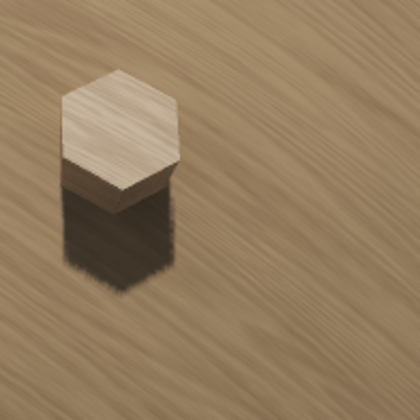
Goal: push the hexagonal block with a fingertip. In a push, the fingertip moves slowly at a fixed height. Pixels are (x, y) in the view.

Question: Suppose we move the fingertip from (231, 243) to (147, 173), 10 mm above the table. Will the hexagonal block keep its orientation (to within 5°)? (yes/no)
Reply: yes
